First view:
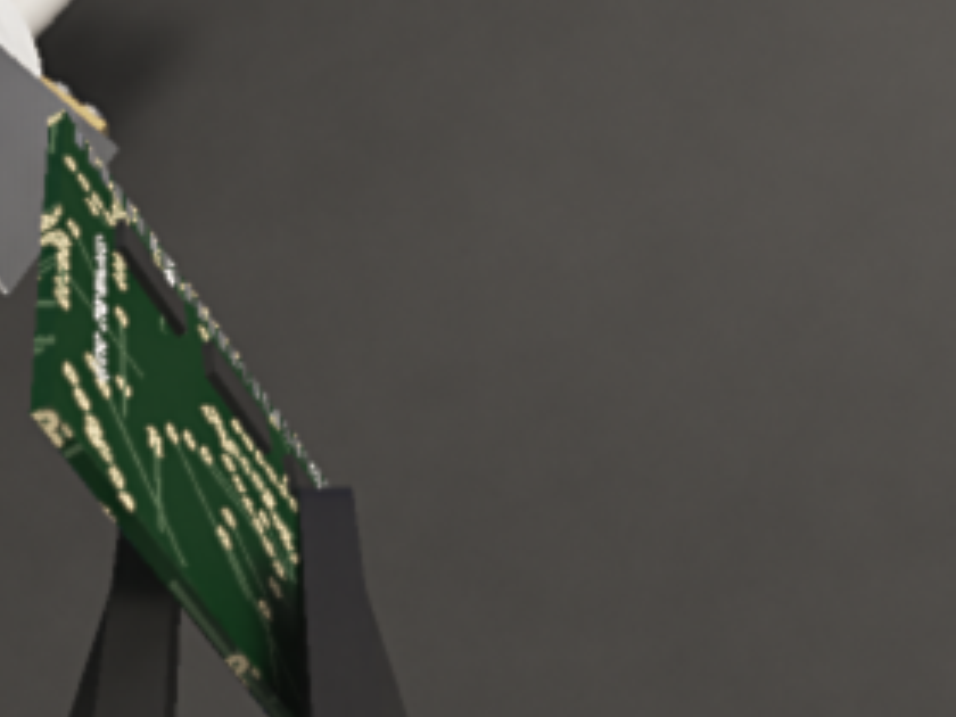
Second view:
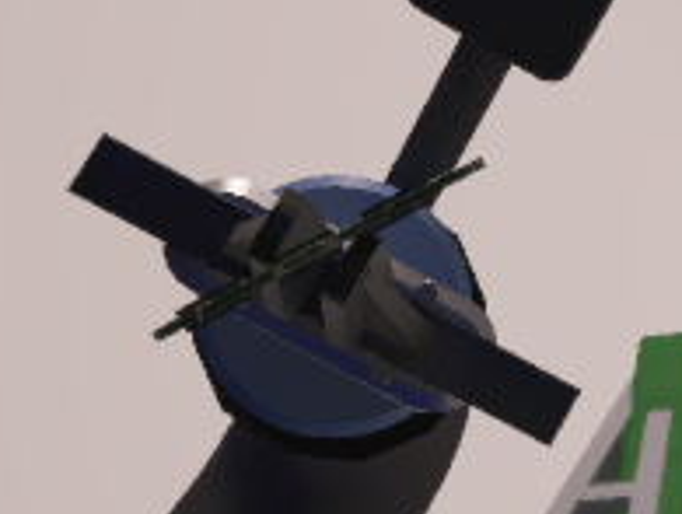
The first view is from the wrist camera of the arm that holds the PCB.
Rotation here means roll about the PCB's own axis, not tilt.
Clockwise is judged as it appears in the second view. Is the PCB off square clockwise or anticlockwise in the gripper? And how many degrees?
clockwise, 31 degrees

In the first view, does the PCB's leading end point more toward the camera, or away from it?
away
